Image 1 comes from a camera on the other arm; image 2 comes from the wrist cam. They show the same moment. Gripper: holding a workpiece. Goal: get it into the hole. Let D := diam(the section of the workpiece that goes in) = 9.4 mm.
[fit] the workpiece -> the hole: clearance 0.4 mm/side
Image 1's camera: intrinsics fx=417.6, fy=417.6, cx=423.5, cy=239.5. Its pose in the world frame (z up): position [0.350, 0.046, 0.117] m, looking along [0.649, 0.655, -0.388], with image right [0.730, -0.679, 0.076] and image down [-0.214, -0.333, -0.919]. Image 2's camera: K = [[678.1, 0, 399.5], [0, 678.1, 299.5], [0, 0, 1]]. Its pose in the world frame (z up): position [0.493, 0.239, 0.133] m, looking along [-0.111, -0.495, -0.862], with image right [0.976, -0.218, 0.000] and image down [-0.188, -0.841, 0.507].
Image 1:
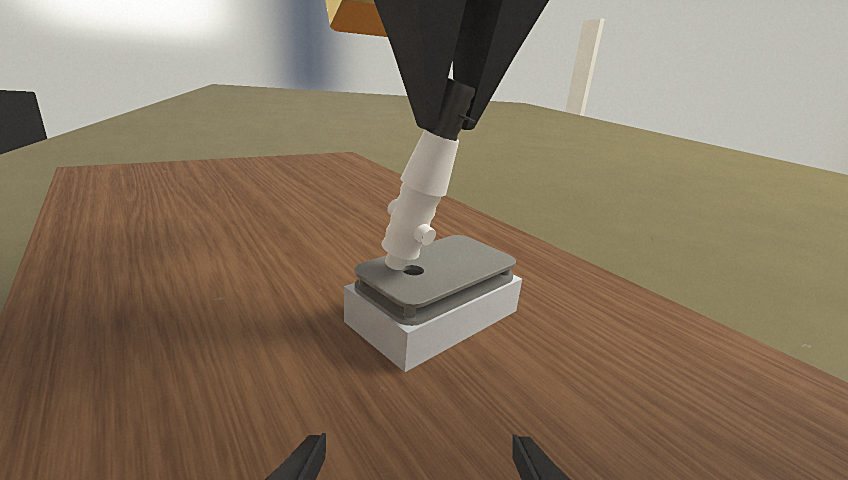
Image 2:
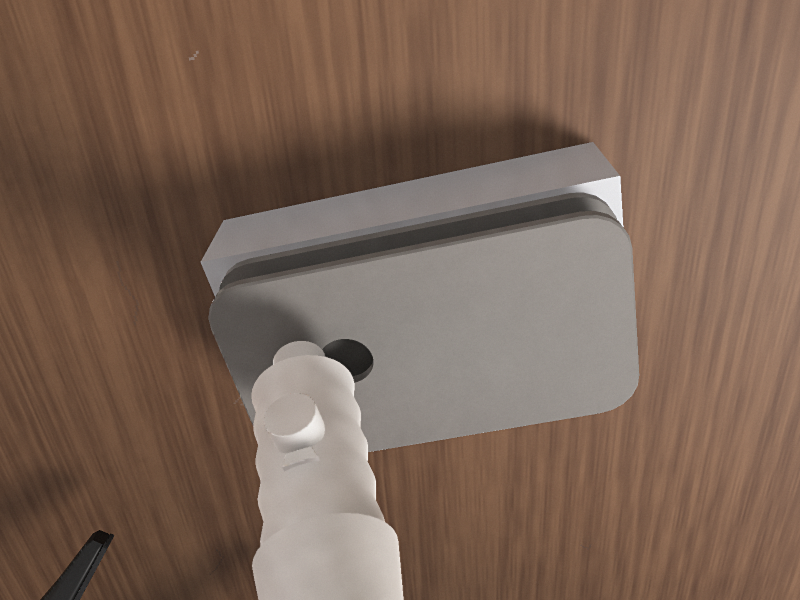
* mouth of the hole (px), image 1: (413, 270)
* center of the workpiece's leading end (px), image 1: (394, 264)
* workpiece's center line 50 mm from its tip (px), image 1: (432, 161)
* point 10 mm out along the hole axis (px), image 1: (414, 250)
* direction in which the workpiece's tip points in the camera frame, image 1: [-0.33, 0.86, 0.39]
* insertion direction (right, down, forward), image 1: [-0.08, 0.92, 0.39]
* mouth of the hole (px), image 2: (346, 361)
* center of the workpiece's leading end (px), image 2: (299, 359)
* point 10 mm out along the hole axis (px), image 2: (342, 395)
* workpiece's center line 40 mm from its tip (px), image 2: (327, 562)
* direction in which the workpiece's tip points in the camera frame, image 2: [-0.21, -0.62, 0.75]
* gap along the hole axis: 3.1 mm
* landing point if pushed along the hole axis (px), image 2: (301, 349)
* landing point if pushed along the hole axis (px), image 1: (394, 270)

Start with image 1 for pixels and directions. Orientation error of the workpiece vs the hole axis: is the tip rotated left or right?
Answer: left

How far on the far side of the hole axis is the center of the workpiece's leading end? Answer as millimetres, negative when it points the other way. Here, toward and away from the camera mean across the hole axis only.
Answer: -1.6

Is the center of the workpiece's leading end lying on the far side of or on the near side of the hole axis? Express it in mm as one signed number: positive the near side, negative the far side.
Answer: 1.6

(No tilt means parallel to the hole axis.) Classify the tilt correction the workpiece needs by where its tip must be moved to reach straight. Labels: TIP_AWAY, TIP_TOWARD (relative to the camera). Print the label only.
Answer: TIP_TOWARD

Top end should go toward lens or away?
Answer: away
